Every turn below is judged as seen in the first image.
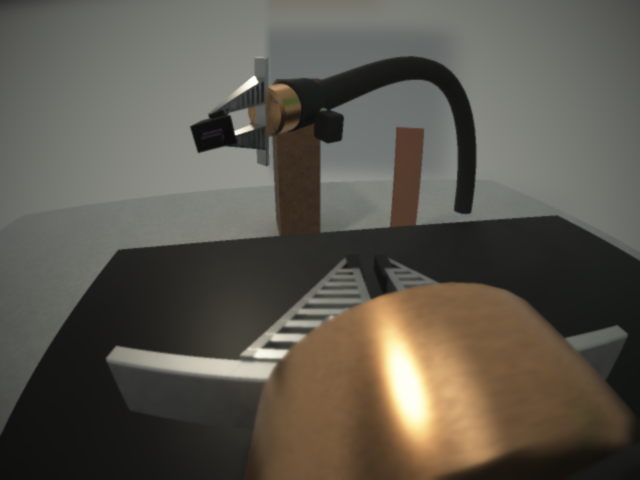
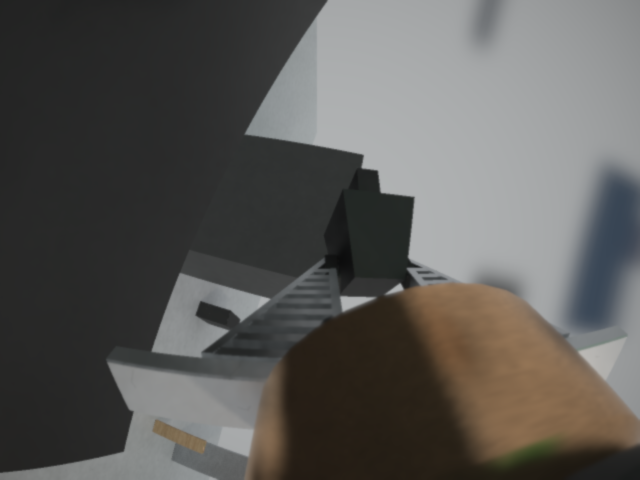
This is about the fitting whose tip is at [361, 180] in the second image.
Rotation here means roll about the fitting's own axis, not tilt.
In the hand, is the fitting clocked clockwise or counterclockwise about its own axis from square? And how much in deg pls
counterclockwise, 9°
